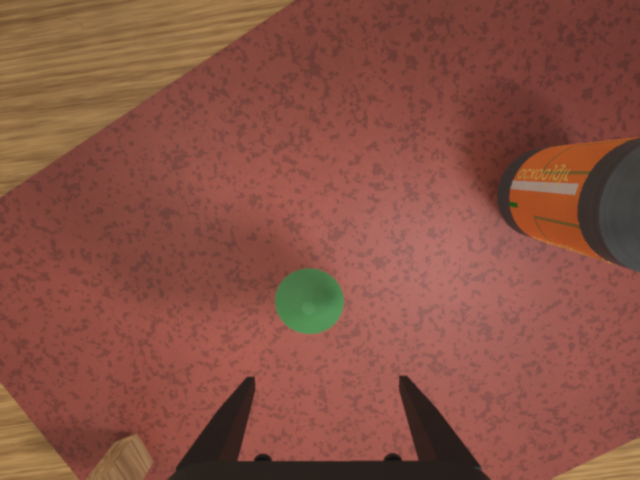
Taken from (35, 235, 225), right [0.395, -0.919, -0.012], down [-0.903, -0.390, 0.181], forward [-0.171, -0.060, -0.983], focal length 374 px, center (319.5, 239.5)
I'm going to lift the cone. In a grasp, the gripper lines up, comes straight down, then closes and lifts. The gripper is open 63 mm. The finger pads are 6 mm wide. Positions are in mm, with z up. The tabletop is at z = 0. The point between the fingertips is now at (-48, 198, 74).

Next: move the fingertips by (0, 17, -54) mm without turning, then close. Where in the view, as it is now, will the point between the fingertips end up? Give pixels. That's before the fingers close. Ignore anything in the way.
(299, 319)

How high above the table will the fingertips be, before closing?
21 mm

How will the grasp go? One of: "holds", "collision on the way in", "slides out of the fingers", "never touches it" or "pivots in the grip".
never touches it
